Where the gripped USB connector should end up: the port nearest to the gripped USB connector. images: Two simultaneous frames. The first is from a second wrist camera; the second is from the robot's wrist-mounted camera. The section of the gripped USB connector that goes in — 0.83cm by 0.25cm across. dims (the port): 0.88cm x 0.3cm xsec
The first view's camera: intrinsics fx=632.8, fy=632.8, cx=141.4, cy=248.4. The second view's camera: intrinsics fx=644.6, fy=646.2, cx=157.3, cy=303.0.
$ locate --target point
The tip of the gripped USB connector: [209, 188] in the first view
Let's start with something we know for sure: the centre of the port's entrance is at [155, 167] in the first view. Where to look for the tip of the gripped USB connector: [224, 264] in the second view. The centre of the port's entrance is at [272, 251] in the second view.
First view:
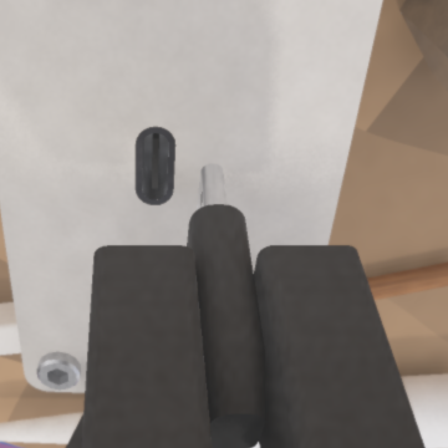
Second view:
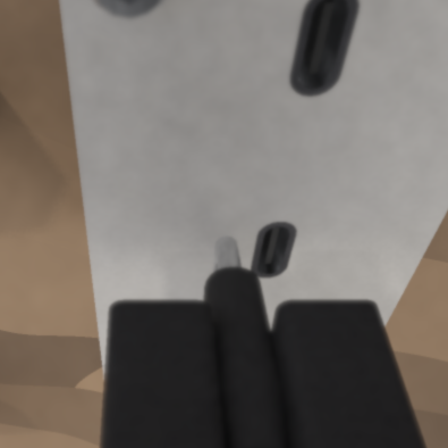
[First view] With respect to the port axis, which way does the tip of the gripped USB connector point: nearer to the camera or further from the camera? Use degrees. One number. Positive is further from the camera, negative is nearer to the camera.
-15

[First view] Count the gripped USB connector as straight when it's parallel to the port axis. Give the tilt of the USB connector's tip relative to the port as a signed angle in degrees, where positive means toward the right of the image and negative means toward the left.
-2°

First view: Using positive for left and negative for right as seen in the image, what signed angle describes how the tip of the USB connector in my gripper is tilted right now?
2°

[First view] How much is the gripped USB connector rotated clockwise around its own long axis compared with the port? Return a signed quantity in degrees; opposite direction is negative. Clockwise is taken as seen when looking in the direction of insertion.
0

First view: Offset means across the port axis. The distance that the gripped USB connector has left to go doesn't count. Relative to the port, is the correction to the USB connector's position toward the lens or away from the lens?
Toward the lens

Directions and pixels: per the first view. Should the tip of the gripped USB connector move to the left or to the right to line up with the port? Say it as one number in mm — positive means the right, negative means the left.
-6.2
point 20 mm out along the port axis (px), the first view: [150, 273]
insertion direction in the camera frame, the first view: [0.04, -0.59, 0.81]
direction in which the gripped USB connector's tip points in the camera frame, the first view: [-0.01, -0.78, 0.63]
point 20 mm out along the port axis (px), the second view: [303, 401]
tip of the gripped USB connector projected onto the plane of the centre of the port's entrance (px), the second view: [221, 247]
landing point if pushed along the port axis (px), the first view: [208, 176]
